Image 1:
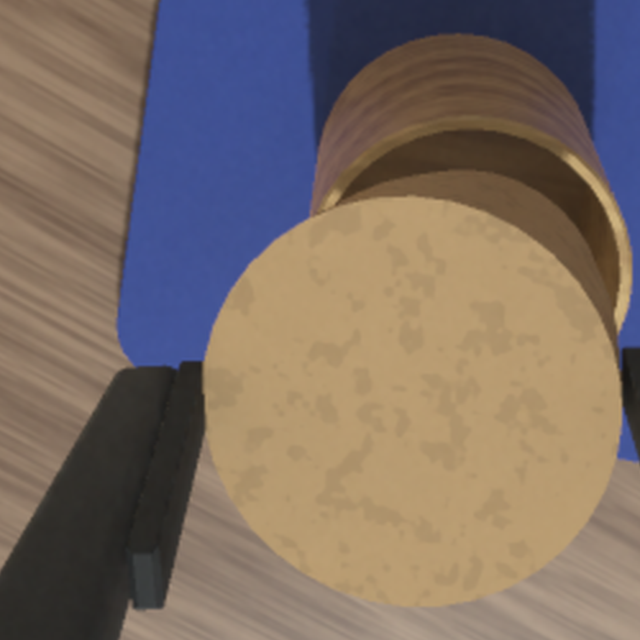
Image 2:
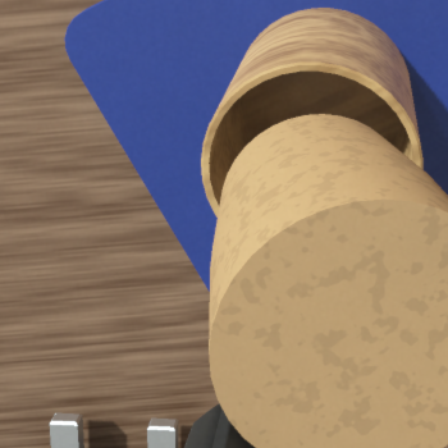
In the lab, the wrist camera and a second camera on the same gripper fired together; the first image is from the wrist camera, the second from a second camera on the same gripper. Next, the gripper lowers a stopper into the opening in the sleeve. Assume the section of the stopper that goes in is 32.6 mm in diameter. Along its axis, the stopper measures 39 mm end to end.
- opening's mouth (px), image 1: [468, 279]
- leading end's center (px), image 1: [464, 308]
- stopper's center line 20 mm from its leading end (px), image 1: [439, 354]
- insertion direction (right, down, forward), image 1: [-0.02, -0.40, 0.92]
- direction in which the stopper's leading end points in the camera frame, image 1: [0.14, -0.28, 0.95]
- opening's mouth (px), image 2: [312, 170]
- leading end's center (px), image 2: [316, 204]
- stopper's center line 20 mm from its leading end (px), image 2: [339, 266]
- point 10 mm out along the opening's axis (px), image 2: [308, 194]
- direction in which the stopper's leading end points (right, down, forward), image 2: [-0.20, -0.35, 0.92]
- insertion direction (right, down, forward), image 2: [0.00, -0.35, 0.94]
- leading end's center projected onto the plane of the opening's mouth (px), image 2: [320, 173]
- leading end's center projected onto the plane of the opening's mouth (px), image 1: [460, 269]
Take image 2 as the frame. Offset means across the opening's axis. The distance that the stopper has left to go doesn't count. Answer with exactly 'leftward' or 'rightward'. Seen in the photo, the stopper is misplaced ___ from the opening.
rightward
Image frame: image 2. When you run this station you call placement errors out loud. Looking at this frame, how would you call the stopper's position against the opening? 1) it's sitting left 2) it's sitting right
2
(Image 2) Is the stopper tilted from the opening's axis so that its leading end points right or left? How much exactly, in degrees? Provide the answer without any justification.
11° left
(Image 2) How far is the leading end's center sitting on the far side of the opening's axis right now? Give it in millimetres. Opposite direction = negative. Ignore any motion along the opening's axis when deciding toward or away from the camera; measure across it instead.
0.2
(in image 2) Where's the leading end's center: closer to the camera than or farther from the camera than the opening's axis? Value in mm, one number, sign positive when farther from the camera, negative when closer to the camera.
0.2
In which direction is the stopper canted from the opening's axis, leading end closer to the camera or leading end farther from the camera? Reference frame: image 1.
farther
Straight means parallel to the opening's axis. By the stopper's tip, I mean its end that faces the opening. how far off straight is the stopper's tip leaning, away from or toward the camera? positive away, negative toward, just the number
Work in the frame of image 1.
+8°
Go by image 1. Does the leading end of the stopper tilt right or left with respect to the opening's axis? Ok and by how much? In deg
8° right
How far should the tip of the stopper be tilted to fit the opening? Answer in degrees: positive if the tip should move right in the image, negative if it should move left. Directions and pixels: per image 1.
-8°
